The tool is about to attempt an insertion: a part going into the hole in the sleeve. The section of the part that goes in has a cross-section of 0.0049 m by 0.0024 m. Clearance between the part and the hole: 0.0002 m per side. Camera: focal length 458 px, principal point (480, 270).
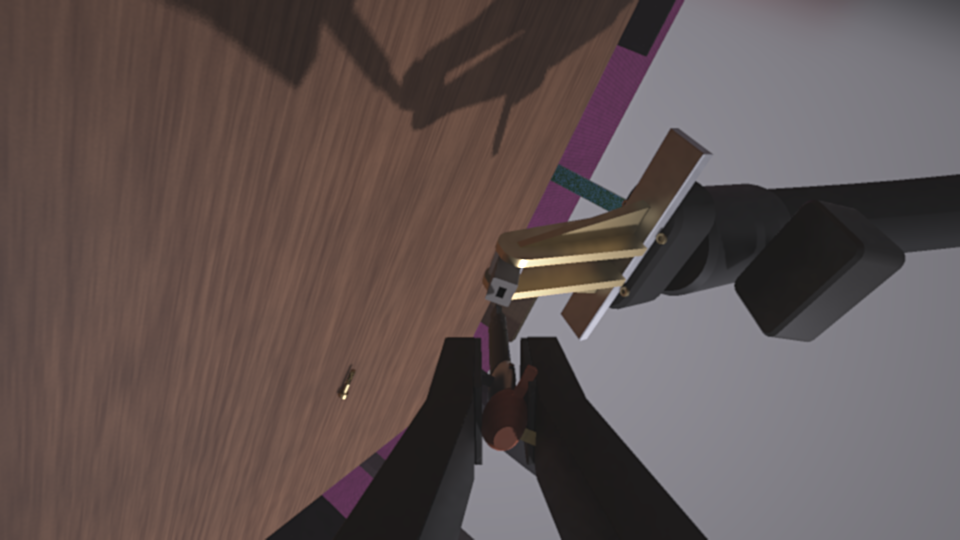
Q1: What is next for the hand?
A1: Swing the part's tail end 7 deg to the left and 22 deg away from the viewer, pivoting on its leading end. Twist it 8 deg anticlockwise, as seen from its tail end. Shift the part 1 mm to the right and 6 mm toward the viewer. Then guide it straight in.
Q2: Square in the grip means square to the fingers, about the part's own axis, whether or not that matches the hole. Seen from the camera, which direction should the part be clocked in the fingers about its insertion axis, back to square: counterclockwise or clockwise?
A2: counterclockwise
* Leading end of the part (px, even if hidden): (495, 309)
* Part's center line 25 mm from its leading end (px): (498, 339)
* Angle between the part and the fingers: 0 deg
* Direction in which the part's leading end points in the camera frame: [0.00, -0.32, 0.95]
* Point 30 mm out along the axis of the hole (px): (487, 353)
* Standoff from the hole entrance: 4 mm
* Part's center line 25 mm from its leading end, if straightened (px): (484, 360)
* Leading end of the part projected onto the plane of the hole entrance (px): (497, 302)
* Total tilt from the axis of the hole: 23 deg
